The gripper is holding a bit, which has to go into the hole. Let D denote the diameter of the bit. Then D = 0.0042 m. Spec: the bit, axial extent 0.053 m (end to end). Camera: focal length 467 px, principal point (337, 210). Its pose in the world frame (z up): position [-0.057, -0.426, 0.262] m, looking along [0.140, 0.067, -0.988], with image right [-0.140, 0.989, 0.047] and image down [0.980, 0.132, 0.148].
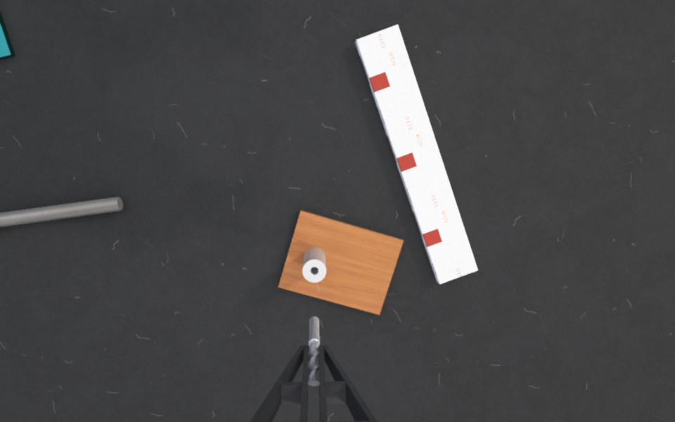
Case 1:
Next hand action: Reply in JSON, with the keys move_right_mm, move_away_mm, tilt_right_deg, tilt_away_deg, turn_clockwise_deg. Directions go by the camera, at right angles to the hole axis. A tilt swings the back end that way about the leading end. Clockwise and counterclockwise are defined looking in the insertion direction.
{"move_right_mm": -0.1, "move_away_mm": 0.1, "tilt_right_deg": 0, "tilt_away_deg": 0, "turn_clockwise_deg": 0}

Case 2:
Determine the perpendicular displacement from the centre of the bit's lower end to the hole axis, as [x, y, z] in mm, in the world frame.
[0.1, -0.1, 0.0]

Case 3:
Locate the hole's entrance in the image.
(314, 271)

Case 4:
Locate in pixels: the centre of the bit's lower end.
(314, 320)

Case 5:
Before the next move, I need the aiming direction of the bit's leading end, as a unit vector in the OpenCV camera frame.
[-0.05, -0.15, 0.99]

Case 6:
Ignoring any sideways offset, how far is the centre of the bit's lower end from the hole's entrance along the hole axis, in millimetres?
78.7 mm

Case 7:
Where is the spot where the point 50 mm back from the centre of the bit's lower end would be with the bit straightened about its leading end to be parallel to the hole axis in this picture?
(313, 378)

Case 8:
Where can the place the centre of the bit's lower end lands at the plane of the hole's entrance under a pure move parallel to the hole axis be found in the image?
(314, 270)
